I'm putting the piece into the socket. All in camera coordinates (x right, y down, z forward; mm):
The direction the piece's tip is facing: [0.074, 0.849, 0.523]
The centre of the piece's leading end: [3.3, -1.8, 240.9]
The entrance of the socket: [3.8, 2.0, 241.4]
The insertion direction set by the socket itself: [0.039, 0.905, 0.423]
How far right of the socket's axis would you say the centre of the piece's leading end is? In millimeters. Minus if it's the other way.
-0.4
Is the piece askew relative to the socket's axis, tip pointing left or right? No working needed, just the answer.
Right
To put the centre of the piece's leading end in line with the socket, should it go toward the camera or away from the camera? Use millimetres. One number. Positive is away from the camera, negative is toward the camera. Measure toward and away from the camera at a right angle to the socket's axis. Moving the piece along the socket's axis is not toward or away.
-1.1
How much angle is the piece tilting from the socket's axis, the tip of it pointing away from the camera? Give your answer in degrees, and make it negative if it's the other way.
7
